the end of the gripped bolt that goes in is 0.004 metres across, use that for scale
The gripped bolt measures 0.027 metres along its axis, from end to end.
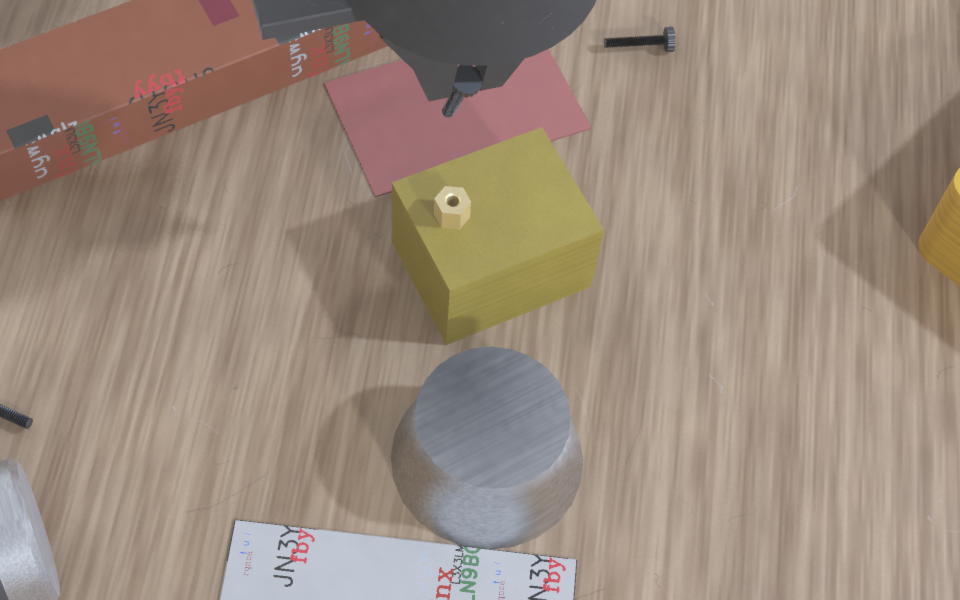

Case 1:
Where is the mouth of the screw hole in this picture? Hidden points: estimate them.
(452, 200)
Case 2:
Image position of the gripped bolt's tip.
(448, 111)
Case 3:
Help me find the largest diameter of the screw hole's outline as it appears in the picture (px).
13
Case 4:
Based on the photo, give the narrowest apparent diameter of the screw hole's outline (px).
11
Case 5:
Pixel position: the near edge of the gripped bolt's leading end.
(447, 117)
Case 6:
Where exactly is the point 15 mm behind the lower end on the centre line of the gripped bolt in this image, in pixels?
(458, 93)
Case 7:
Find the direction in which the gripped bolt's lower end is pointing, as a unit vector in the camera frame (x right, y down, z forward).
[-0.23, 0.25, 0.94]
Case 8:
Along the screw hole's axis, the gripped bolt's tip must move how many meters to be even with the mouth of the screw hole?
0.0355 m
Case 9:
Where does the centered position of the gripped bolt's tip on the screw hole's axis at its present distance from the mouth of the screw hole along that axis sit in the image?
(456, 136)
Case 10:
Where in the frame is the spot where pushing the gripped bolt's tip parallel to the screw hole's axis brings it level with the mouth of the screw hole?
(444, 176)
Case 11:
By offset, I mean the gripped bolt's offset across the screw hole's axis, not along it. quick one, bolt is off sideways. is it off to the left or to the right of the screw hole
to the left
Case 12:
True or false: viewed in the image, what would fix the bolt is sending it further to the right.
True
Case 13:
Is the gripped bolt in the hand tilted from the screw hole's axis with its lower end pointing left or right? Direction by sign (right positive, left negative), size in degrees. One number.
-11
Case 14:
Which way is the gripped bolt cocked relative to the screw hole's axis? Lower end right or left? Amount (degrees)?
11 deg left
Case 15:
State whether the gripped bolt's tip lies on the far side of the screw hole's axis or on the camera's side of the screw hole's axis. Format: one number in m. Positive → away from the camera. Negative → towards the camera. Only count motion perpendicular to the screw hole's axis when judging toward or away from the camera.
0.0090
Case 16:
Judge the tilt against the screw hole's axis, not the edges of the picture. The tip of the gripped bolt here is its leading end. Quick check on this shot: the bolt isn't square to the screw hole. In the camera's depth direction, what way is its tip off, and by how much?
Away from the camera, 14°
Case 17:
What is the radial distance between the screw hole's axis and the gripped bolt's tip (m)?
0.0096
